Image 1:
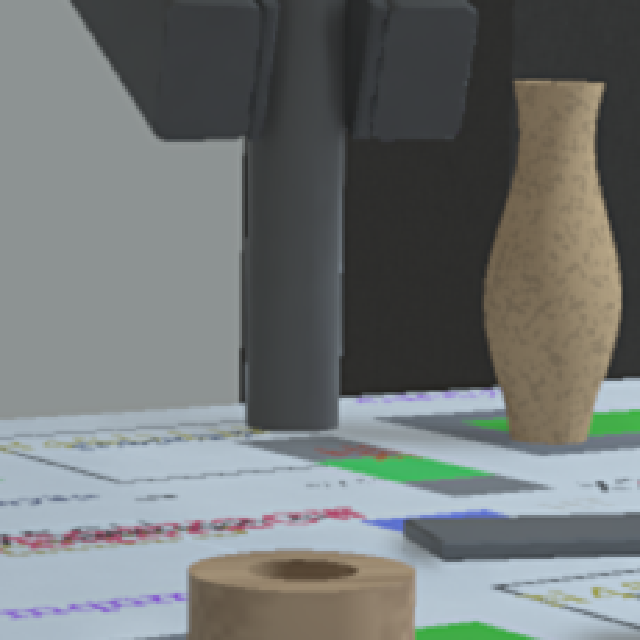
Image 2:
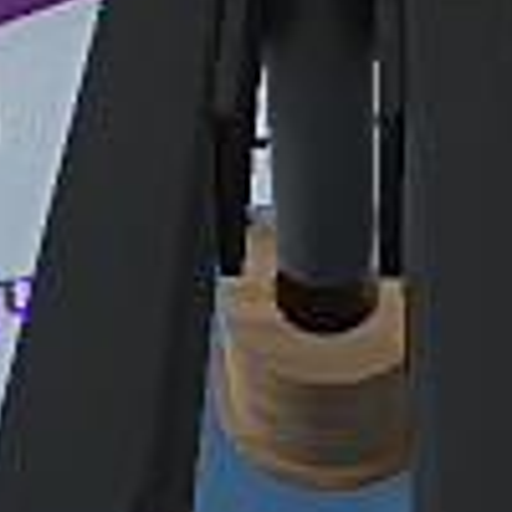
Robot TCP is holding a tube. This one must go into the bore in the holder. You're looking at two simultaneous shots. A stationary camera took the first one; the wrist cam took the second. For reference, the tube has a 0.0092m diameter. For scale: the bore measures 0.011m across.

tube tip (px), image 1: [292, 424]
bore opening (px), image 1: [302, 569]
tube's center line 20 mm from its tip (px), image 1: [294, 222]
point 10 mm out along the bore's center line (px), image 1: [304, 469]
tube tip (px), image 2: [323, 247]
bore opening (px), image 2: [327, 288]
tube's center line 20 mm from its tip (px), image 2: [320, 118]
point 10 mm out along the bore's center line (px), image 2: [324, 236]
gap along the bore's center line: 13.9 mm
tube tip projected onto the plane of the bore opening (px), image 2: [328, 319]
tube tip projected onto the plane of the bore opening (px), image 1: [289, 563]
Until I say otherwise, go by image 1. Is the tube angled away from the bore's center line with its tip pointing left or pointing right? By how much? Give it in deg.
0°
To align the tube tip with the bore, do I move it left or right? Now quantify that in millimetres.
1.3 mm right
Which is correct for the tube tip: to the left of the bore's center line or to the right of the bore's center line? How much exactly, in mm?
1.3 mm left
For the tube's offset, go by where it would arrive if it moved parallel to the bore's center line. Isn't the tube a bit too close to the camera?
No
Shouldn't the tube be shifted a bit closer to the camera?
Yes
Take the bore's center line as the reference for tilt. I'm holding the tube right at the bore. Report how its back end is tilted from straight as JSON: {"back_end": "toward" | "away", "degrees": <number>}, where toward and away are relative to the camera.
{"back_end": "toward", "degrees": 2}
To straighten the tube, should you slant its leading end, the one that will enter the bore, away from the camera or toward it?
toward
